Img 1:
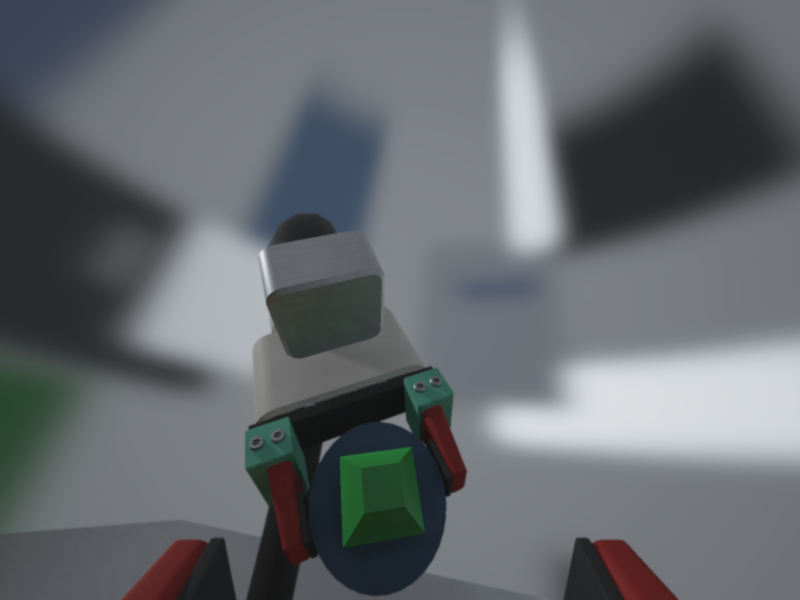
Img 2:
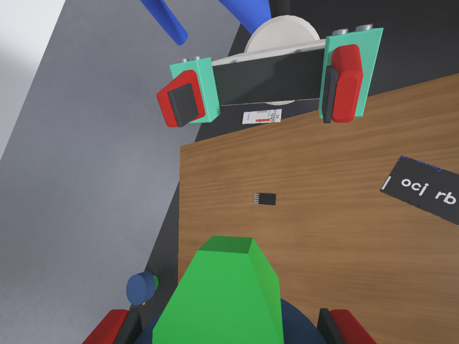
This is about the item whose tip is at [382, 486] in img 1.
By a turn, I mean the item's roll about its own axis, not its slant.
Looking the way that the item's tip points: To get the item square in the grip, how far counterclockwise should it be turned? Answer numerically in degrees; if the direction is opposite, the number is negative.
-12.6
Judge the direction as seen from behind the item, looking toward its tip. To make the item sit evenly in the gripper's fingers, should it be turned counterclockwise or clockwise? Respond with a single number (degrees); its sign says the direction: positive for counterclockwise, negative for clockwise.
-12.6
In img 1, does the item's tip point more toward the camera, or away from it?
toward
